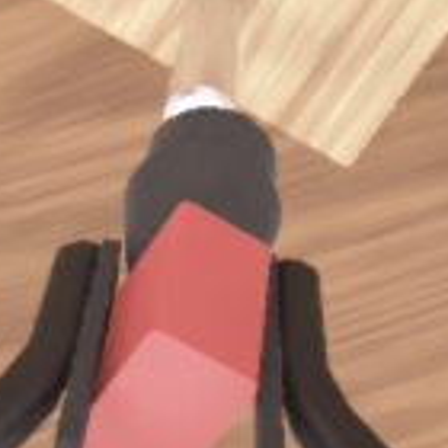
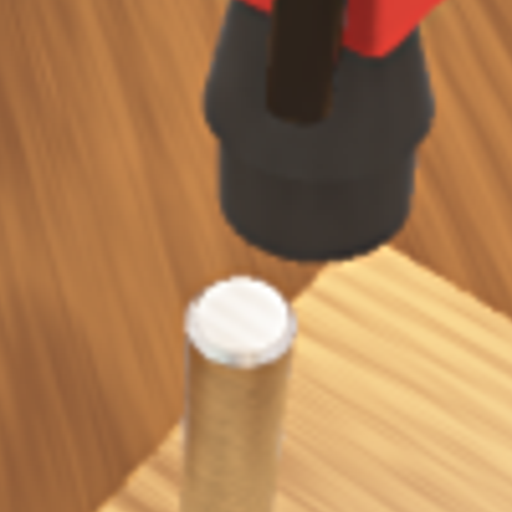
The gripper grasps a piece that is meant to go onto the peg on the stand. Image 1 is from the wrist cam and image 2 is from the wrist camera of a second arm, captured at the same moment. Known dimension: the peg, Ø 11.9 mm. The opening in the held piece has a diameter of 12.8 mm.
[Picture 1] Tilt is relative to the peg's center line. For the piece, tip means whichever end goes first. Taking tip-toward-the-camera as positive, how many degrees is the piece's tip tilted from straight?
4 degrees

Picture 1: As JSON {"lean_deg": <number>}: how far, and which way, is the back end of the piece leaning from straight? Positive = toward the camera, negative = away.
{"lean_deg": -4}

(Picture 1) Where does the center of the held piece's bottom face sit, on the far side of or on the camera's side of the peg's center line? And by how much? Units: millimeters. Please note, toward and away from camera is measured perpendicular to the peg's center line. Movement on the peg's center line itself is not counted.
camera's side, 6.3 mm

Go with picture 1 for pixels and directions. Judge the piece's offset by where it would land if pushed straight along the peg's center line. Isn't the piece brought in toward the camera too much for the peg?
Yes

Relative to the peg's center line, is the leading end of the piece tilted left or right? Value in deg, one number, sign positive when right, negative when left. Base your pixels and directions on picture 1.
+4

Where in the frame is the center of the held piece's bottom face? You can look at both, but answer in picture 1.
(212, 161)

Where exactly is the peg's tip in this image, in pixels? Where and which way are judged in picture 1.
(199, 121)

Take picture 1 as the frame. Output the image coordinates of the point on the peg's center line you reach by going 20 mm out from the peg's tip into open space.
(193, 185)

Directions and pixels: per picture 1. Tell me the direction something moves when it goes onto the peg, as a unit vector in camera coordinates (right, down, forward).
[0.00, -0.32, 0.95]

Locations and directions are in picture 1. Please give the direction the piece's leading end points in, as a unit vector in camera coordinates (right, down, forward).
[0.08, -0.37, 0.93]

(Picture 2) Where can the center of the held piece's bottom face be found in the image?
(315, 195)

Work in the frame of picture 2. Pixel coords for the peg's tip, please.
(242, 314)

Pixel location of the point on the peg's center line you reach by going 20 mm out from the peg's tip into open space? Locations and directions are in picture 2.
(251, 191)

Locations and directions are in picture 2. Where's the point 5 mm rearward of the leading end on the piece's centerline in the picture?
(316, 156)

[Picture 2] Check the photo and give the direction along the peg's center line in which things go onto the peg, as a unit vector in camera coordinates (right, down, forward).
[0.02, 0.57, 0.82]

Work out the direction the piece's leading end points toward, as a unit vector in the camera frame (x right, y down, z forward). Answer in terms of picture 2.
[0.07, 0.64, 0.77]

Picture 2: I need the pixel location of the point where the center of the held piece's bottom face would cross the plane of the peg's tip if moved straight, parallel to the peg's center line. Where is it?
(297, 343)

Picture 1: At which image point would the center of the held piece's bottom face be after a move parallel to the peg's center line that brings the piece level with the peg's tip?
(217, 88)

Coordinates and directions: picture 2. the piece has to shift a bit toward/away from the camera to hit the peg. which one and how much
away, 3.0 mm

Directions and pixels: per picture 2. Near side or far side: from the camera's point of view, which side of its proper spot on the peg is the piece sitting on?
Near side

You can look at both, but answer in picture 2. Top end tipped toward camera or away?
away

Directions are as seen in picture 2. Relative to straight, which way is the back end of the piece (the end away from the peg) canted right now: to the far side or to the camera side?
Far side
